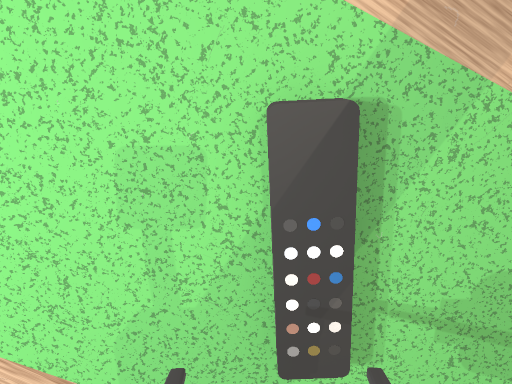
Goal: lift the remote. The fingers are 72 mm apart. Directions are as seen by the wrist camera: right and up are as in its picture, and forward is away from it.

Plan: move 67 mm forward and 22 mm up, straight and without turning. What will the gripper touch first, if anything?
The remote

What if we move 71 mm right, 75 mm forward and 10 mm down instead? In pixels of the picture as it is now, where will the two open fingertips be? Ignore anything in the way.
(325, 326) and (443, 326)

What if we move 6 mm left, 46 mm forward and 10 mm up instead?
(191, 308) and (327, 308)

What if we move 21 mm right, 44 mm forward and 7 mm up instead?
(243, 314) and (380, 314)

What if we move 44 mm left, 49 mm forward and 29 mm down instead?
(122, 380) and (256, 379)

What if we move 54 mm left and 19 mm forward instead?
(75, 351) and (234, 351)
